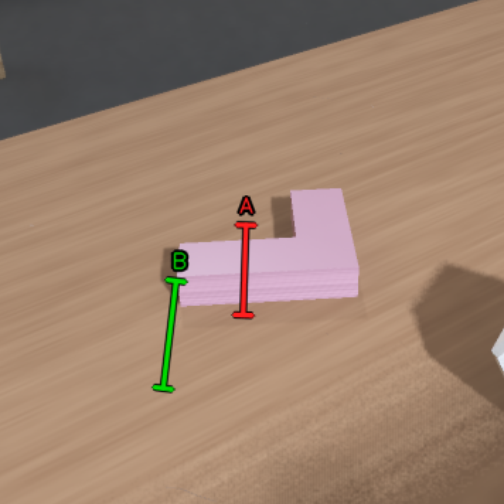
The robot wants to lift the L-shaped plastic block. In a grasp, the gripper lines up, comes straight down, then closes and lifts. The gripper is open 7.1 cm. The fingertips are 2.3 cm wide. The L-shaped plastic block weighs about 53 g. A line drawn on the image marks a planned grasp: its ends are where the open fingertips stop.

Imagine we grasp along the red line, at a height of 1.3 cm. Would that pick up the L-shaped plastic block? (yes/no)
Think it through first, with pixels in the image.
Open fingertips: [246, 225] and [243, 315]
Way in: clear.
The fingers overlap it by 0.4 cm from their tips.
Width at the pads: 2.7 cm
Once gripped, the pads press on it head-on.
Weight: about 53 g
Center of mass: [286, 253], 2.4 cm horizontally from the middle of where it's gripped
The pads can hold that.
Answer: yes
